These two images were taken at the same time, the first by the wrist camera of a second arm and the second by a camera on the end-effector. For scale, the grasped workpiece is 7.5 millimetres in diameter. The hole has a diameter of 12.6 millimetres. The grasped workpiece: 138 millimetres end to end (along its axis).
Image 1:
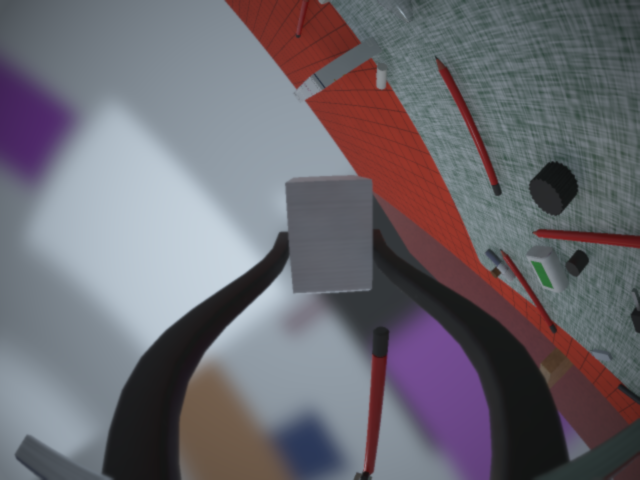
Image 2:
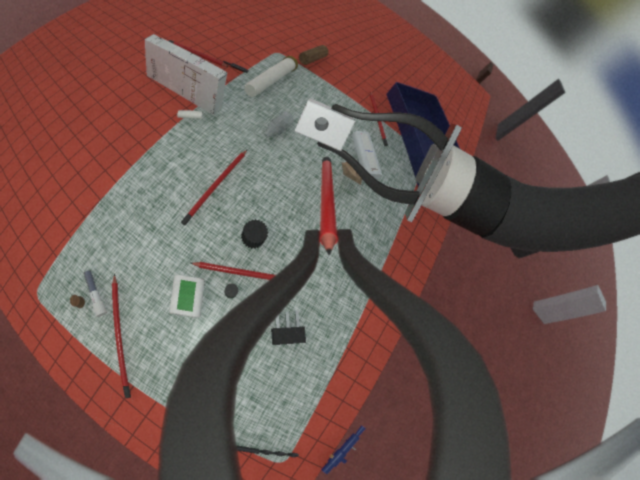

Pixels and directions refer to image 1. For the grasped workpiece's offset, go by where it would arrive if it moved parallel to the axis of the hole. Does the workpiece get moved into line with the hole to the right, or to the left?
left

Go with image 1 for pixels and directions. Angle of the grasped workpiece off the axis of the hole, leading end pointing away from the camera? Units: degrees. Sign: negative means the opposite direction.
0.0

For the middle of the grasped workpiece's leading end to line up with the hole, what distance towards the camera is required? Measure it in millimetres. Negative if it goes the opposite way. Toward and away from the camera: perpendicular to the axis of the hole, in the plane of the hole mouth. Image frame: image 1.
-11.7

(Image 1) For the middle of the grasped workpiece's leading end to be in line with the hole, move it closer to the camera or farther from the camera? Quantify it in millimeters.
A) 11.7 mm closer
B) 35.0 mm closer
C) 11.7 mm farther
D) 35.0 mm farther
C

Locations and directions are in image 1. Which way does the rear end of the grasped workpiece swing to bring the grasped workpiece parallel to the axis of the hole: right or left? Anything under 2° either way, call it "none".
none

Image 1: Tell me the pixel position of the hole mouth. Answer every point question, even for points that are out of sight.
(327, 269)

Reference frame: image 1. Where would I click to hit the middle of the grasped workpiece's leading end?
(381, 329)

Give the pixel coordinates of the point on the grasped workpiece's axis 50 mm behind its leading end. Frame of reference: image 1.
(376, 403)

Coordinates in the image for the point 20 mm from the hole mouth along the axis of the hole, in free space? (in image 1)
(329, 308)

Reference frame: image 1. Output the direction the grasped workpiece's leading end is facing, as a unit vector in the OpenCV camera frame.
[-0.04, -0.96, -0.26]

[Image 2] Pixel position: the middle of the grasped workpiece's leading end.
(326, 160)

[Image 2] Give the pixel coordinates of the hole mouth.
(321, 124)

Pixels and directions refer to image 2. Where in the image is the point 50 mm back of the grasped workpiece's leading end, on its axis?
(327, 180)

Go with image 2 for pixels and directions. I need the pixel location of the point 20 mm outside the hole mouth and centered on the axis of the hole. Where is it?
(321, 127)

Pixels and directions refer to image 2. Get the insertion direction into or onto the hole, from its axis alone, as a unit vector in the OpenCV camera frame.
[-0.01, -0.52, 0.86]

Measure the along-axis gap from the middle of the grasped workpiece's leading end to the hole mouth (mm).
25.3 mm

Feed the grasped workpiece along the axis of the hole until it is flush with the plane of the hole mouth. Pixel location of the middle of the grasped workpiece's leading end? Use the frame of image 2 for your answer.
(326, 153)

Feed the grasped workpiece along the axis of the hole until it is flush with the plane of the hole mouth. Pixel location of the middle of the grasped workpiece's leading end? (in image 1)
(383, 279)
